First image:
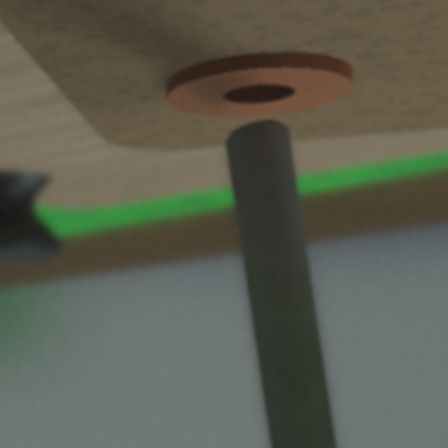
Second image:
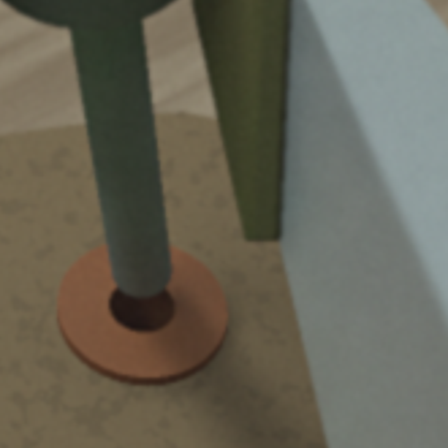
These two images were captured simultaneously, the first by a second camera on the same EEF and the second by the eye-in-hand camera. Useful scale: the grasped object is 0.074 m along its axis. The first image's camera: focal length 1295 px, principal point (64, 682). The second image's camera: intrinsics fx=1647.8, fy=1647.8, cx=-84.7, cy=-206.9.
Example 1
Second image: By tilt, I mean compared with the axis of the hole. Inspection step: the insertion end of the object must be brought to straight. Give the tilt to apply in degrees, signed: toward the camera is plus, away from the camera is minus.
13°
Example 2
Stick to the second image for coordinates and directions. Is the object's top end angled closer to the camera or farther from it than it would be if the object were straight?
It's angled closer to the camera.
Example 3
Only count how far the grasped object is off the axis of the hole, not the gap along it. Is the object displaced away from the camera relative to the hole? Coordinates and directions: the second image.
Yes
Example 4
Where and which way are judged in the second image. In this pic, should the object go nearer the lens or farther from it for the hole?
Nearer
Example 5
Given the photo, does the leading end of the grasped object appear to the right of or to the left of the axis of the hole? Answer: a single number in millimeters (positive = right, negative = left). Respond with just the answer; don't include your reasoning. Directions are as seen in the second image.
-0.2
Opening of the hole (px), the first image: (258, 94)
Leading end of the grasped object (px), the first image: (256, 133)
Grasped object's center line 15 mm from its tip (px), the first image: (281, 298)
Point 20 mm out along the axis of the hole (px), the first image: (260, 329)
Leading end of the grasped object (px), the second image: (141, 270)
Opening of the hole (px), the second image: (141, 305)
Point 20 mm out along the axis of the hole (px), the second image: (149, 157)
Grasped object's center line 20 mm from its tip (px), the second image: (125, 160)
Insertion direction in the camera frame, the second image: [0.04, 0.83, 0.56]
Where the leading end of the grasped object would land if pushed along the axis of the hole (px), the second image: (140, 290)
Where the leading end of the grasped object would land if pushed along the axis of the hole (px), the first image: (256, 99)
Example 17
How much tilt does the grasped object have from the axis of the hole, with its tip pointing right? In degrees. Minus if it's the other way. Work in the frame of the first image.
-8
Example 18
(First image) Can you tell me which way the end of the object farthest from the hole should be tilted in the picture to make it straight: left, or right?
Left
